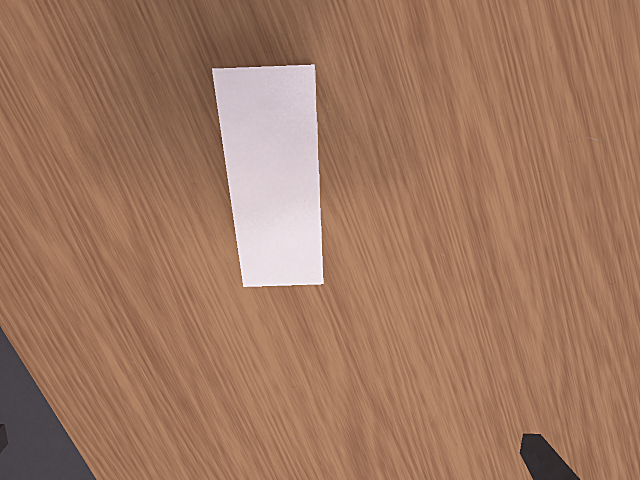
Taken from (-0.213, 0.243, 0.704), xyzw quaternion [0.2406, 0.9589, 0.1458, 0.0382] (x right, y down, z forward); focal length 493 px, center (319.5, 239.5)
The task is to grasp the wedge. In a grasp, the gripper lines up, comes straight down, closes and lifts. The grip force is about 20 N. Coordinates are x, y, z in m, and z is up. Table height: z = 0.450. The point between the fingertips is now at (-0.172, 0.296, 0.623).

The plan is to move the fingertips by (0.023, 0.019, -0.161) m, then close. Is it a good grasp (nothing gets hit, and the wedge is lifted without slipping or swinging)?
No

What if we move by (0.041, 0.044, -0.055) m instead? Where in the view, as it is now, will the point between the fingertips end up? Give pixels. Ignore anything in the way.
(243, 472)

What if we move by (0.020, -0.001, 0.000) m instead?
(176, 473)

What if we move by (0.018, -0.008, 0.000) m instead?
(163, 443)
